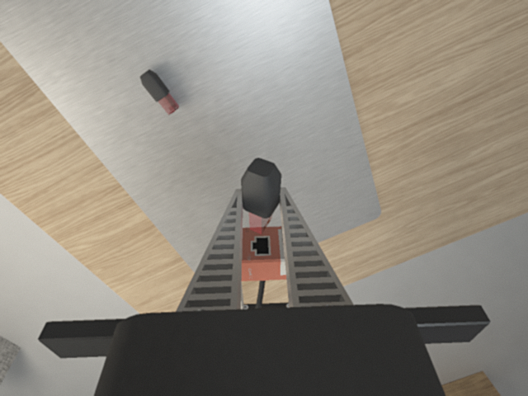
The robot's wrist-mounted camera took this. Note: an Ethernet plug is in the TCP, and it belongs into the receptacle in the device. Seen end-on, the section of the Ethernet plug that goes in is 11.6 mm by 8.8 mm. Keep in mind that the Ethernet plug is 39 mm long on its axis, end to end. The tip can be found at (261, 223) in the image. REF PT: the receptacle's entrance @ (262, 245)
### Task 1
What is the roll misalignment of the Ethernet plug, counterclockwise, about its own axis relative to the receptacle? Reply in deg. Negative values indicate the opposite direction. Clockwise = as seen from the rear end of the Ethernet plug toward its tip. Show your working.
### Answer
Across its tip, its midline runs from (253, 220) to (269, 227)
Matched to the receptacle, that would run from (252, 224) to (270, 223)
So it's rolled about 30° clockwise
Answer: -30

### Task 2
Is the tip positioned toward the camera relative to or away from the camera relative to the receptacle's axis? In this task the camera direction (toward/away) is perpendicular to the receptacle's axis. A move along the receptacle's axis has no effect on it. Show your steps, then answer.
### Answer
Tip at (261, 223), receptacle at (262, 245)
Gap along the axis ≈ 24.8 mm
Pushed straight in, it lands at (262, 254)
Its miss has a component of 8.4 px toward the camera
Scale that way ≈ 1.42 px/mm
Offset = 8.4 / 1.42 = 5.9 mm
Answer: toward

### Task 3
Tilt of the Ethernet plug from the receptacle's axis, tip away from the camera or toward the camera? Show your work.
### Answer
Tip at (261, 223)
30 mm back along its center line: (261, 182)
If it were straight, that would be at (259, 177)
The difference has a component of 4.7 px toward the camera
At about 1.47 px/mm, that's 4.7 / 1.47 = 3.2 mm
Its rear end leans asin(3.2 / 30) = 6° that way, so its tip points away from the camera
Answer: away
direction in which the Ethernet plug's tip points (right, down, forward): [-0.01, 0.66, 0.75]
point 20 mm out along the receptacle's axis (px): (261, 221)
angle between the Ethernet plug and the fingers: 84°
